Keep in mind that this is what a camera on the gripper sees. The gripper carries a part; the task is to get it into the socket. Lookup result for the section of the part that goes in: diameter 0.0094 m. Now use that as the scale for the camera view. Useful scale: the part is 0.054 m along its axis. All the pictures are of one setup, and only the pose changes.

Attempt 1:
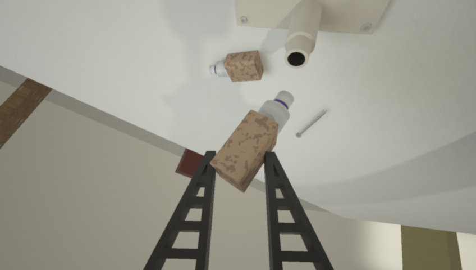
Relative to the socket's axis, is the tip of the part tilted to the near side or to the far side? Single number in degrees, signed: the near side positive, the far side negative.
0
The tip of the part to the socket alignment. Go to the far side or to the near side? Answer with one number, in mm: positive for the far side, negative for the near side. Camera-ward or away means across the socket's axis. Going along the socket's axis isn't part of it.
-4
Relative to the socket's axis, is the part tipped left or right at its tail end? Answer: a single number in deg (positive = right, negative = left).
-18
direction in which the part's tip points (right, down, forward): [0.57, -0.76, 0.30]

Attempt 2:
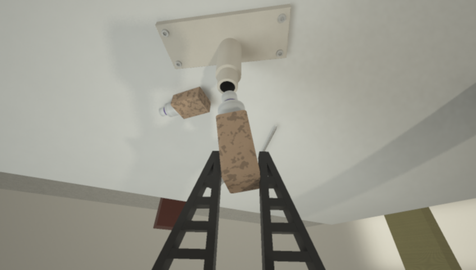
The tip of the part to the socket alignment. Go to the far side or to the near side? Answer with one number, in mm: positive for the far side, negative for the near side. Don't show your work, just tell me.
4
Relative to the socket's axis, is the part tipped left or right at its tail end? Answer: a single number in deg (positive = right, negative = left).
9
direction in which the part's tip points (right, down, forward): [-0.14, -0.82, 0.55]

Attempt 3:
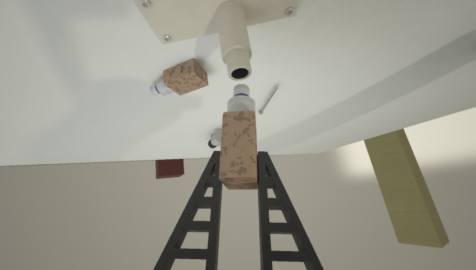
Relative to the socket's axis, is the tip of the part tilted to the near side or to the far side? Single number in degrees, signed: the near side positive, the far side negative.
-11
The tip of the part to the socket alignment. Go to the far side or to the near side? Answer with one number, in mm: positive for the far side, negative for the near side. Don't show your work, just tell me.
-3
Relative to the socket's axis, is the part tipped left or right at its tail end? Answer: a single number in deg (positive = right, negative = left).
-8
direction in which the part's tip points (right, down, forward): [0.02, -0.90, 0.44]
